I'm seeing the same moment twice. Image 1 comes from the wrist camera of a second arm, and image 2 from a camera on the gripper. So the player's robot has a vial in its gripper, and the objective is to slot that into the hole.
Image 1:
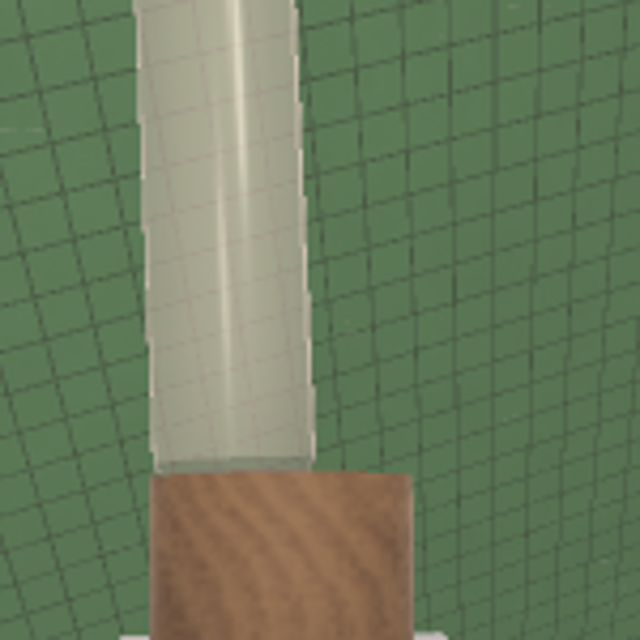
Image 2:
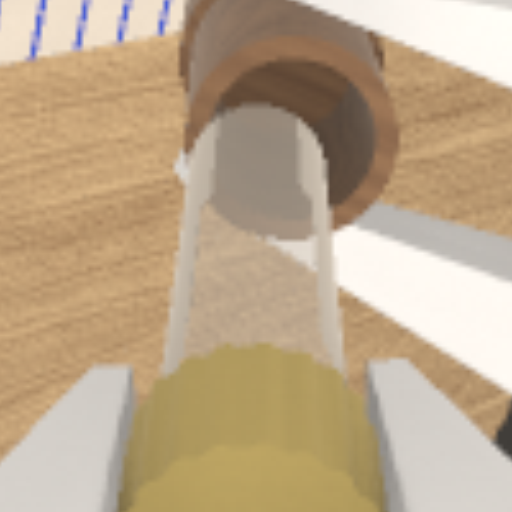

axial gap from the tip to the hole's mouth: 0.4 mm
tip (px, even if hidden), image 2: (257, 166)

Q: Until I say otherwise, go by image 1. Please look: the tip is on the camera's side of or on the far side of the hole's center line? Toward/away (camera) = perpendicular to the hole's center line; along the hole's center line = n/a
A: far side

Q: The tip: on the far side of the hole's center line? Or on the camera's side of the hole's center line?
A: far side
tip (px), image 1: (235, 473)
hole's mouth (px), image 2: (292, 140)
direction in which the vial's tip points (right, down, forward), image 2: [-0.02, -0.33, 0.94]

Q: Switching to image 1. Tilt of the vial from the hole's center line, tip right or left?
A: right

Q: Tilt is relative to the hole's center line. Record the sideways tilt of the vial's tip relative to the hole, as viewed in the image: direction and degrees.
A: Right, 2°
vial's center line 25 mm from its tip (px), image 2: (255, 260)
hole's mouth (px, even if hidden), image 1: (281, 477)
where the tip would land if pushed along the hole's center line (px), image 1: (235, 478)
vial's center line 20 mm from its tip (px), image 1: (225, 243)
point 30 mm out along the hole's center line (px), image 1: (279, 126)
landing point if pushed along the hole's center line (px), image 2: (257, 164)
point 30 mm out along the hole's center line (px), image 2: (305, 241)

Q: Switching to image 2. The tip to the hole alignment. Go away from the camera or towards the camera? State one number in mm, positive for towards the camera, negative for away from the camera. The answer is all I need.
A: 2.3

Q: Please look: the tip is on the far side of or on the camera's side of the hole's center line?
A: far side
